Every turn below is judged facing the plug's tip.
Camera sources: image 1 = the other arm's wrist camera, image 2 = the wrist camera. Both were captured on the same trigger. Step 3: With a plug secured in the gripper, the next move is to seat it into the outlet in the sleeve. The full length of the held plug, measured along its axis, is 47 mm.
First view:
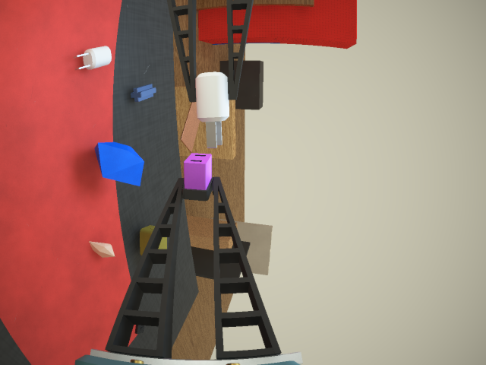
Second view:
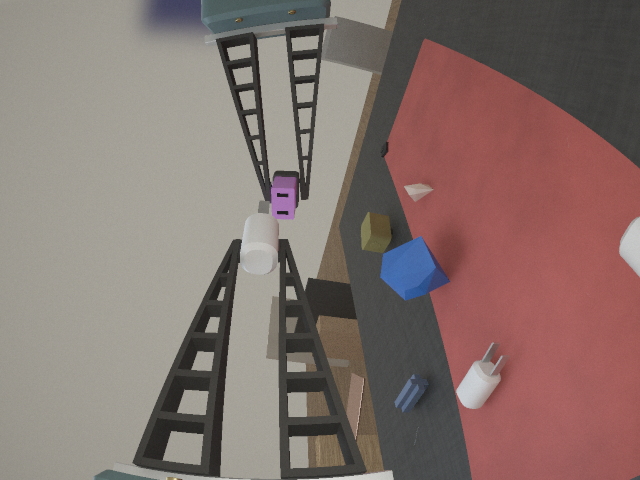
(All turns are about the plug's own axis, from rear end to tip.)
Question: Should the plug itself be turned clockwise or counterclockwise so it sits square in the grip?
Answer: Clockwise
